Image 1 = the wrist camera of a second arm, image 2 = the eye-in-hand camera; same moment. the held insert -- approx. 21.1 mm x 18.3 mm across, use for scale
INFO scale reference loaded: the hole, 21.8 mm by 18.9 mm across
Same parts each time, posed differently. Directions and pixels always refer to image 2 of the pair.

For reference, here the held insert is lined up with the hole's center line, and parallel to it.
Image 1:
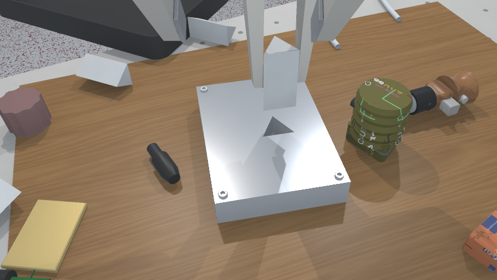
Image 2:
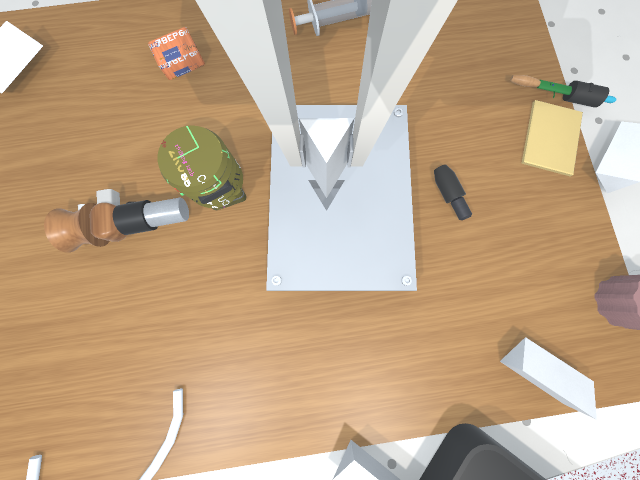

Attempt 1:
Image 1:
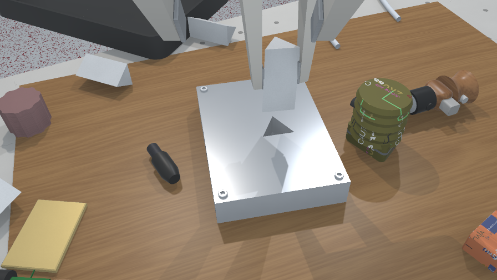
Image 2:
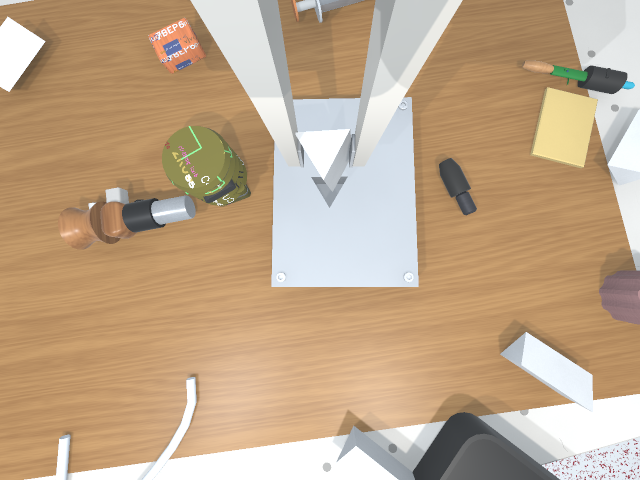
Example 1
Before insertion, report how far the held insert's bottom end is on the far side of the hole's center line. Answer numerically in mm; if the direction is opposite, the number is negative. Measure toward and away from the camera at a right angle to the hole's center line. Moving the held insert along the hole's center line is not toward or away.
3

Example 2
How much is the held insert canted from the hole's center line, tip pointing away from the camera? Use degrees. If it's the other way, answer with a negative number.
9

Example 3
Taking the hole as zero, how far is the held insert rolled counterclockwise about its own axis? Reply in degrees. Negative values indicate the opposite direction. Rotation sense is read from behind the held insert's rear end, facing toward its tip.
1

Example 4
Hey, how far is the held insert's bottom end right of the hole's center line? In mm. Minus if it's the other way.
2

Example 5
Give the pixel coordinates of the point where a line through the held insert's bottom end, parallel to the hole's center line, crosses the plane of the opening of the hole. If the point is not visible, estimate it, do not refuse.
(332, 181)

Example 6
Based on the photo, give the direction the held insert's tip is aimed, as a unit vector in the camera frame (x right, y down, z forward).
[0.10, -0.04, 0.99]
